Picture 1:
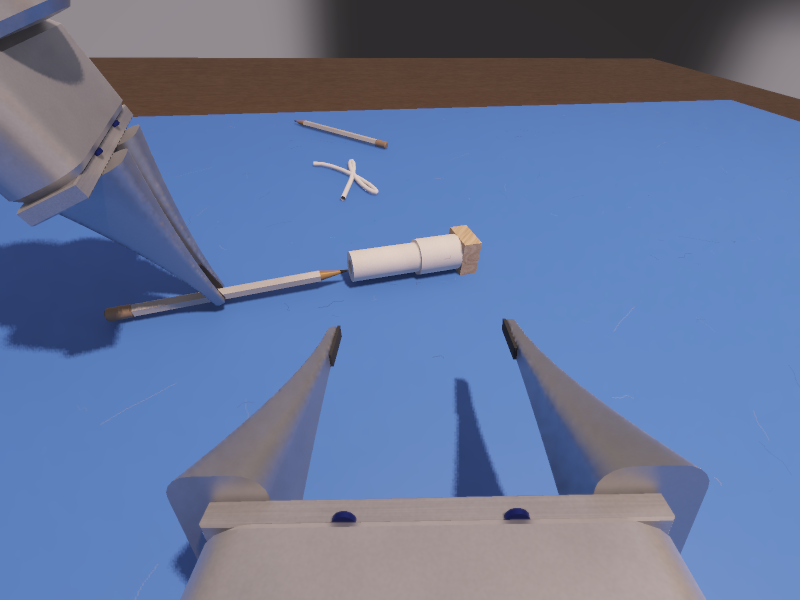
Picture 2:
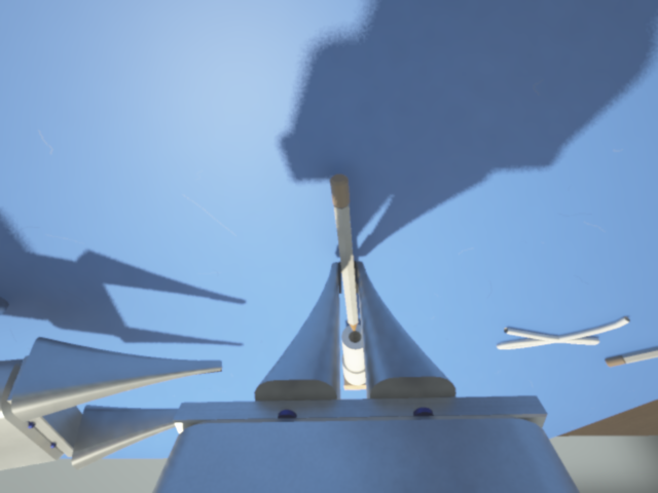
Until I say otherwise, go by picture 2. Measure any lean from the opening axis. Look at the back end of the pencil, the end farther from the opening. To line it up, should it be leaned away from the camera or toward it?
Toward it

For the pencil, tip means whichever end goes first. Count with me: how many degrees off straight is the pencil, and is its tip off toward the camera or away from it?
2 degrees, toward the camera.

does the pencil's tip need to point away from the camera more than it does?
yes

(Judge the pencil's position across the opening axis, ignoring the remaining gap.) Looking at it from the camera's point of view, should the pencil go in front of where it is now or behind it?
front

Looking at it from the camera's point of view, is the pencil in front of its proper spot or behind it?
behind
